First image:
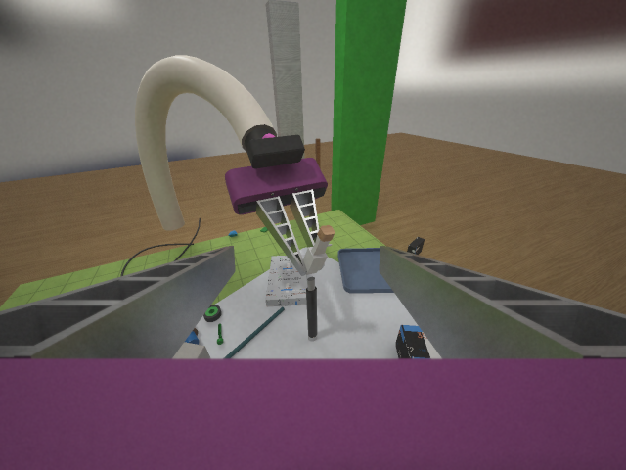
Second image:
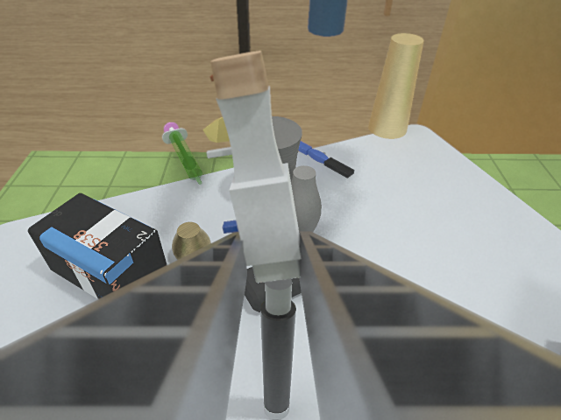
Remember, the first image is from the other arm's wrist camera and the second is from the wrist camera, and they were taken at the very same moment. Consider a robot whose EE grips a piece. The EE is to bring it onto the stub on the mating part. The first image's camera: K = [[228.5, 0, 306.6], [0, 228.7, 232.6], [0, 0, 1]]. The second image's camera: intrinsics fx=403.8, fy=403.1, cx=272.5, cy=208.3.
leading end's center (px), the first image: (309, 269)
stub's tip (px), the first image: (311, 278)
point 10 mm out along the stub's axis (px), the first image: (310, 272)
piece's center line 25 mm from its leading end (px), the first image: (315, 257)
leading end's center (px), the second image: (278, 270)
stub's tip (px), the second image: (278, 282)
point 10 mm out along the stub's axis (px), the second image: (278, 265)
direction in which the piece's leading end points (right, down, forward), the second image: [0.17, 0.90, 0.41]
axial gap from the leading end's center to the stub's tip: 12 mm
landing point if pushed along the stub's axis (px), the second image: (278, 290)
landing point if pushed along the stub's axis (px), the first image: (309, 277)
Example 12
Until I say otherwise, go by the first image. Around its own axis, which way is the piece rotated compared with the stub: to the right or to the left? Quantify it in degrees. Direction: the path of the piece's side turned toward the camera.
0 degrees
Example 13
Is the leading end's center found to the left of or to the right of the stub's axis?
left
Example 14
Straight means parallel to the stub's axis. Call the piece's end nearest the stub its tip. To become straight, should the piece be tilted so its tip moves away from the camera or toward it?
It should be tilted so its tip moves toward the camera.
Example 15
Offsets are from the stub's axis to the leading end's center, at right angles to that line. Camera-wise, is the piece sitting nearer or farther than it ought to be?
farther
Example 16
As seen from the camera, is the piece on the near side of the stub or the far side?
far
